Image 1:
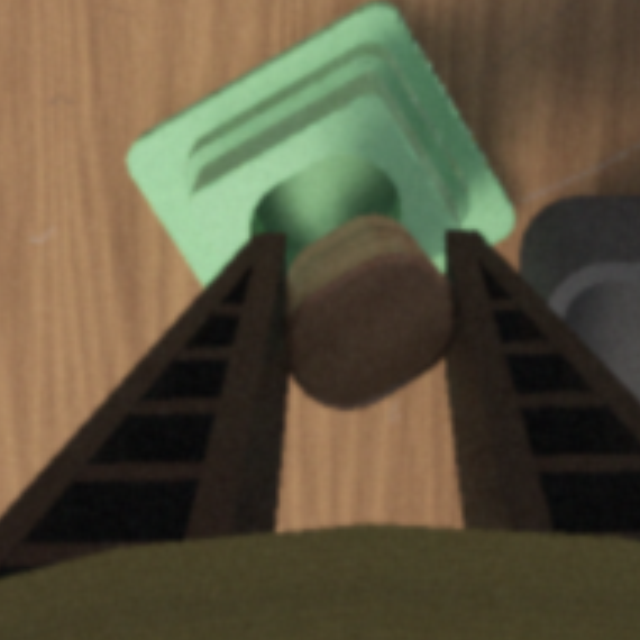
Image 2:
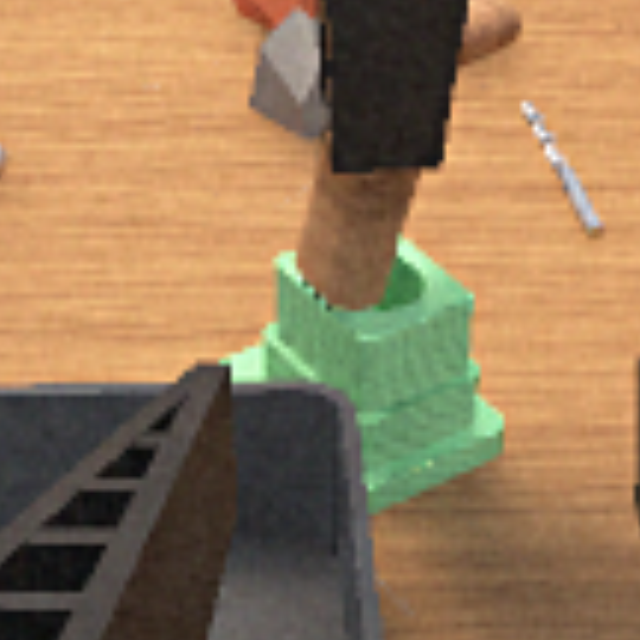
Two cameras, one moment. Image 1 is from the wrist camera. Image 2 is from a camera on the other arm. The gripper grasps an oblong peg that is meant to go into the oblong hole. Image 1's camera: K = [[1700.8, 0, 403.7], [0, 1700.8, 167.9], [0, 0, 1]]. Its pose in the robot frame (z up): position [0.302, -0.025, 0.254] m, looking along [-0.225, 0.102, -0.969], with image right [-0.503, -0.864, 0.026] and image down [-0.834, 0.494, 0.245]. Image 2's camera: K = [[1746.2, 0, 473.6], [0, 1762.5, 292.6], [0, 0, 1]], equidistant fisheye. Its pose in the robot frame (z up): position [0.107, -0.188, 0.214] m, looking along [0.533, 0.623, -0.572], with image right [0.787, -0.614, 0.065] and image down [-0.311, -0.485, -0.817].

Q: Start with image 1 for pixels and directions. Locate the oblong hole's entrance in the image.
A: (325, 222)

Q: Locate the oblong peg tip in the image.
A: (353, 274)

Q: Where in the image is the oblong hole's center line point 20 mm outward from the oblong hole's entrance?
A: (322, 269)

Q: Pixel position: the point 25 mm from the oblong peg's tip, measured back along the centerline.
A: (361, 297)

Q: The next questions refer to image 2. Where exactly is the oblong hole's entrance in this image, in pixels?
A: (373, 276)

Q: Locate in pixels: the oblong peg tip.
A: (337, 280)

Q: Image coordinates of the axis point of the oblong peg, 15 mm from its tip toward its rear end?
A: (358, 206)

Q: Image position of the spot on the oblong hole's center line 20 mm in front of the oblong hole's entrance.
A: (377, 174)

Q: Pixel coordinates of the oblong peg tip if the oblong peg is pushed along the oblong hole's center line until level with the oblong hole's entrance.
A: (337, 289)

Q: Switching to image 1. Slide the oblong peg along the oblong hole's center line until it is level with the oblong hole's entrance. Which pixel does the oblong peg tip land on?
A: (353, 269)

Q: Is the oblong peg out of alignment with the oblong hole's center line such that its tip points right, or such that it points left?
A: left

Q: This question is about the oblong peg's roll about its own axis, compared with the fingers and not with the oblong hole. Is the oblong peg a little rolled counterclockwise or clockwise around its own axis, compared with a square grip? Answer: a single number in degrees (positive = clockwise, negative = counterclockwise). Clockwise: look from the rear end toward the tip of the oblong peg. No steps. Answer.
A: -31

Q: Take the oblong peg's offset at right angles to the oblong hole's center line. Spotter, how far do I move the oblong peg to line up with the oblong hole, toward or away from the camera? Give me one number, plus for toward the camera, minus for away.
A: +6.2 mm

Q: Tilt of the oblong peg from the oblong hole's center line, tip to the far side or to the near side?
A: far side

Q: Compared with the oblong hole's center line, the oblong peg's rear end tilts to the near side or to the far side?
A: near side
